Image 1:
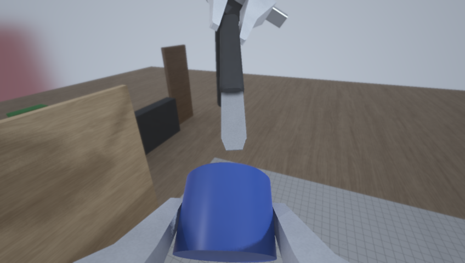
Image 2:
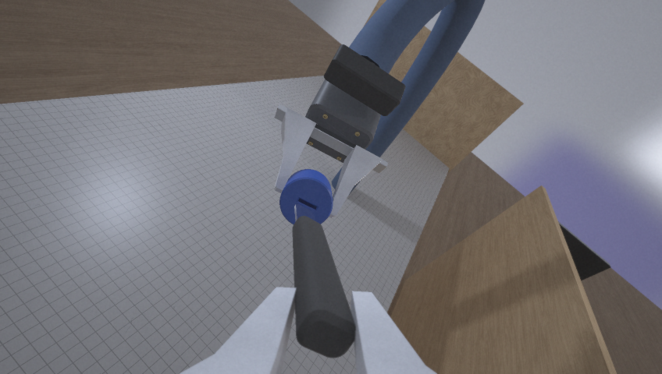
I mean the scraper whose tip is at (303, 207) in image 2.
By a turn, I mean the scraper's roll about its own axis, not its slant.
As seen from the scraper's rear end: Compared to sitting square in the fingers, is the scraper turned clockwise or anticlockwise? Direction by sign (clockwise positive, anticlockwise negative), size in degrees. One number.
+29
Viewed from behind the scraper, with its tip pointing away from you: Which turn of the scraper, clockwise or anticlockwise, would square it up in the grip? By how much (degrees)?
29 deg anticlockwise
